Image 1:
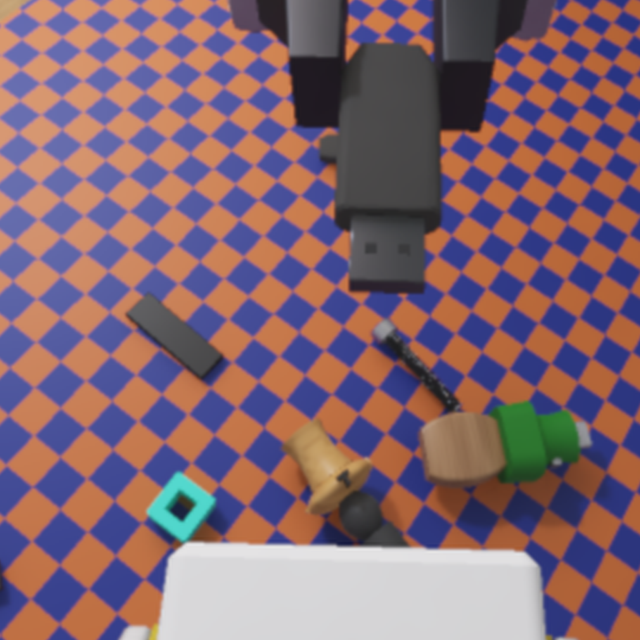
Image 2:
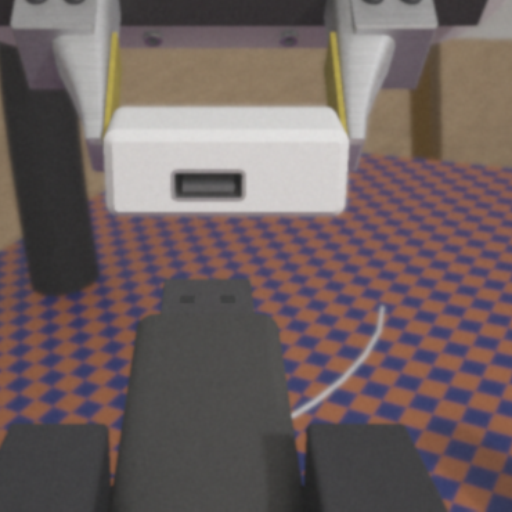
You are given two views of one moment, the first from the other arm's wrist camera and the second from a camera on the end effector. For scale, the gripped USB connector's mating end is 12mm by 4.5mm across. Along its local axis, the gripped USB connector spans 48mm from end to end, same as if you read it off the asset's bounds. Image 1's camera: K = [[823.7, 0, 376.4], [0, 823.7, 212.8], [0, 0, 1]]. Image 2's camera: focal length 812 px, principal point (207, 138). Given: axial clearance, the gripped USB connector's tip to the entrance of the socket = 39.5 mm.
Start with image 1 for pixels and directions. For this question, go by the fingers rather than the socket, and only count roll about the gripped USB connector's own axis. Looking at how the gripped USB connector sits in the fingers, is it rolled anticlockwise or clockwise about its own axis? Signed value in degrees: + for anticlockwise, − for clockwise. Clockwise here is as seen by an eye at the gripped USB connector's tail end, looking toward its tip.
0
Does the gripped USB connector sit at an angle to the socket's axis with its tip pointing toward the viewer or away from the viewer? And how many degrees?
0 deg
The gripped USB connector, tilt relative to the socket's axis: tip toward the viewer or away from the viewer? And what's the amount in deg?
0 deg
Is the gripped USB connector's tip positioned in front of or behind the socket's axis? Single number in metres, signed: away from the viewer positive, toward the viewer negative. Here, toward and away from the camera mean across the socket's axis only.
-0.0001
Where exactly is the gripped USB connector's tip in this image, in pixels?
(386, 287)
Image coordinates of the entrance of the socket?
(380, 559)
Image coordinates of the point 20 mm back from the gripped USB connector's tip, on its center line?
(388, 180)
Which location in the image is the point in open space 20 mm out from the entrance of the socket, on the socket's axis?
(383, 410)
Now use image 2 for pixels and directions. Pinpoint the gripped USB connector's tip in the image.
(207, 292)
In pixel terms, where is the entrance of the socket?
(208, 185)
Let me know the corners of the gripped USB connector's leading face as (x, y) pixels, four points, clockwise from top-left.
(163, 278), (251, 278), (250, 306), (164, 306)
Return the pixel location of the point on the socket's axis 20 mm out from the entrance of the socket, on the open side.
(208, 232)
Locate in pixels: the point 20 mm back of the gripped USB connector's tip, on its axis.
(207, 379)
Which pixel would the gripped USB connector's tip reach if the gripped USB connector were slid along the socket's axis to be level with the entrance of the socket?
(207, 185)
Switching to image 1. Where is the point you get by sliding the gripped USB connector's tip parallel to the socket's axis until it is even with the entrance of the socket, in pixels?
(381, 559)
